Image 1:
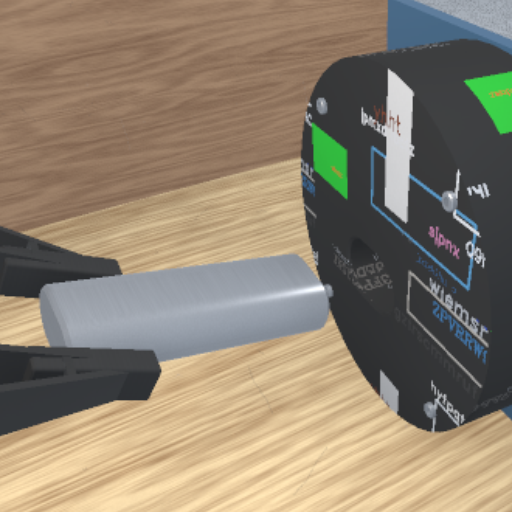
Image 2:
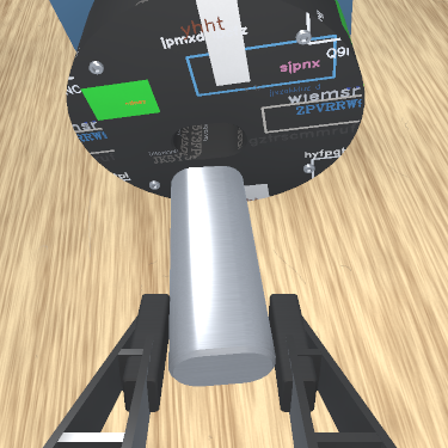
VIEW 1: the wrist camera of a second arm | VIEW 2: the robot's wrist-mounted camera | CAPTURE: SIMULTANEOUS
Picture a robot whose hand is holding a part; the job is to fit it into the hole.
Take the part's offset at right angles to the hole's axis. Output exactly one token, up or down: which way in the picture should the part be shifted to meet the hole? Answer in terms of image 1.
down
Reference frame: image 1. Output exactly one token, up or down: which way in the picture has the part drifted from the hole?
up
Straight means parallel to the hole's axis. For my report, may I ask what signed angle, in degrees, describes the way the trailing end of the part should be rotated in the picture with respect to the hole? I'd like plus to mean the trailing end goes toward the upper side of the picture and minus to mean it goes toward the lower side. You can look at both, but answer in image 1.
-6.0°
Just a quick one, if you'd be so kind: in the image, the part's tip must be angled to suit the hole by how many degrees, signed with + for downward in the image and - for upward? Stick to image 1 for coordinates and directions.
-6.0°
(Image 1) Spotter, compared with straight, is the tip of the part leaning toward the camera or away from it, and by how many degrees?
Away from the camera, 13.2°
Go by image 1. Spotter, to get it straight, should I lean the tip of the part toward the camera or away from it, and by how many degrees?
Toward the camera, 13.2°
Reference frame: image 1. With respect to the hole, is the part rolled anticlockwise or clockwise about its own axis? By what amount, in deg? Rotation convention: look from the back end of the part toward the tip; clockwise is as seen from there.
10.2° clockwise
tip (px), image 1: [307, 290]
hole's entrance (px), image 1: [369, 276]
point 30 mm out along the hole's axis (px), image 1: [288, 300]
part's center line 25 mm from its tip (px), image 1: [238, 302]
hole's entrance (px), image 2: [208, 142]
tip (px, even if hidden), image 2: [207, 182]
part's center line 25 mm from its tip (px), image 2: [211, 226]
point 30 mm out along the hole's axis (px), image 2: [207, 198]
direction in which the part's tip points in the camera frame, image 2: [-0.08, -0.60, 0.79]
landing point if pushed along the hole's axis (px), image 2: [208, 140]
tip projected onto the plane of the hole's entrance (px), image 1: [369, 272]
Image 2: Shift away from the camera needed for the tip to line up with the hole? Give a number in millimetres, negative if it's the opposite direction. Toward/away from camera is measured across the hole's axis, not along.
+1
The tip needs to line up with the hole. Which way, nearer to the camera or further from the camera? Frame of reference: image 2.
further
